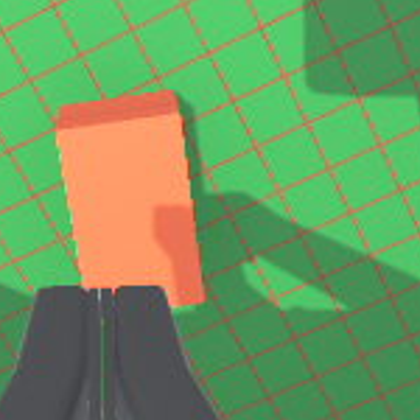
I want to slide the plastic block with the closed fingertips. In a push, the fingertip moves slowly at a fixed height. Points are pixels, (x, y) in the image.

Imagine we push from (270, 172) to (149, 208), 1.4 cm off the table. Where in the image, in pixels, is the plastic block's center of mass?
(130, 203)

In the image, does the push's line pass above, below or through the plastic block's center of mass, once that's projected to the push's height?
Through it

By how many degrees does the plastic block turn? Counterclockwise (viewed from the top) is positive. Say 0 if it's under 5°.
0
